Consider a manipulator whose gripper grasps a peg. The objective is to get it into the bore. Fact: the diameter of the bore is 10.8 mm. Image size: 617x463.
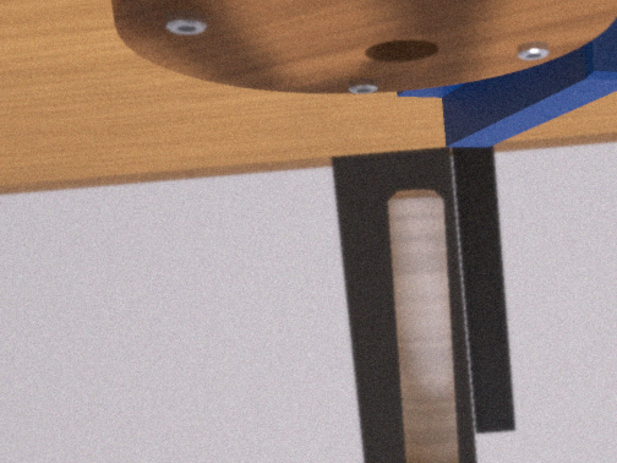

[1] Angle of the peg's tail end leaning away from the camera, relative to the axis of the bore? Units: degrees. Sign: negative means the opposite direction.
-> 1.5
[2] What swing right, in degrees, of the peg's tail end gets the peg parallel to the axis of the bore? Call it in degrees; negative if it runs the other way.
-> 1.7
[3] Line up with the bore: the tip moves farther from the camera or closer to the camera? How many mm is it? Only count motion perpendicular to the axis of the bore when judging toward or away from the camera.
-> closer, 1 mm
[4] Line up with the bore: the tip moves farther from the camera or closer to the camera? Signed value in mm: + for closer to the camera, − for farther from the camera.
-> 1
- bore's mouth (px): [401, 51]
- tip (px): [415, 191]
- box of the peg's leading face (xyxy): [396, 189, 434, 194]
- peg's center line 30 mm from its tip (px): [427, 390]
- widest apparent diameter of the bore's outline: 74 px
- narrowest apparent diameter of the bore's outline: 22 px
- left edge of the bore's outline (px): [364, 53]
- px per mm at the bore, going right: 6.9
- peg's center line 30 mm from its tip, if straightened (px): [433, 391]
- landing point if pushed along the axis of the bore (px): [402, 53]
